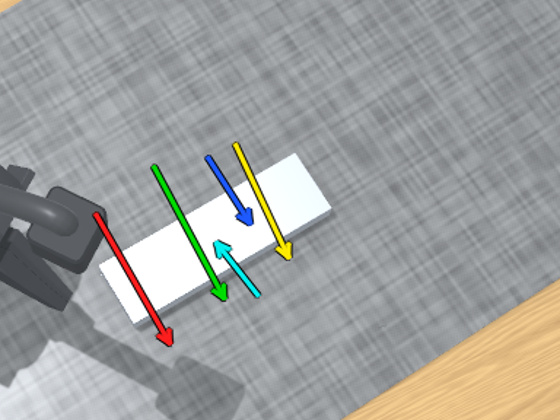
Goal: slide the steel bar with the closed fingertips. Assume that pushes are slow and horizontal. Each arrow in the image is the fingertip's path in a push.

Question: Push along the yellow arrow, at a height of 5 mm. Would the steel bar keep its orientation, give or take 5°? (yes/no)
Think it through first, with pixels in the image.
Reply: The push goes from (235, 144) to (288, 257).
In the image, it goes mostly down.
The center of mass is at (215, 240).
The push's line passes right of the center of mass.
Pushing down, right of the center of mass, turns it clockwise.
Answer: no
